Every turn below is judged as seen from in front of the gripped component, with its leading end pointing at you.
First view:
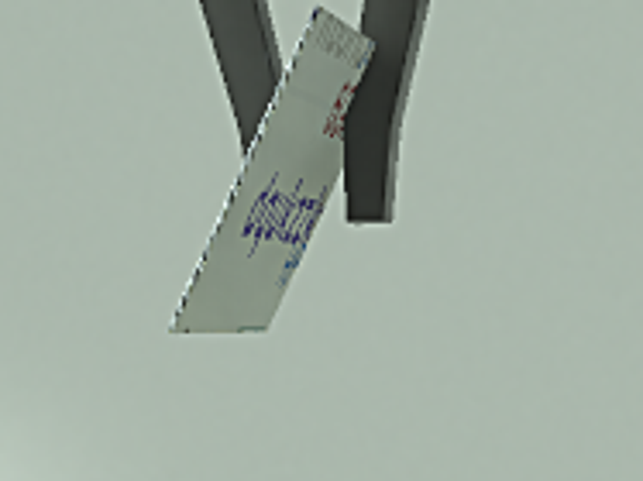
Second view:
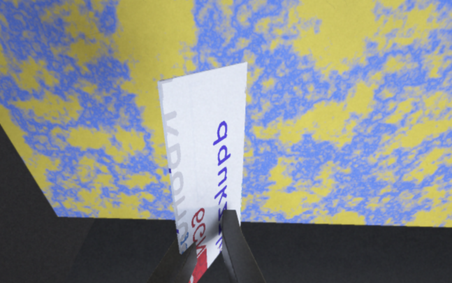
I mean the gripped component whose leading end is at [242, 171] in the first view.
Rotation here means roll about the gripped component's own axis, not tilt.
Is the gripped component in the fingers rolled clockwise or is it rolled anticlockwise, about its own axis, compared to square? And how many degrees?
clockwise, 27.7°
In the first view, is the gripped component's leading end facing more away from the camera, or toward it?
toward
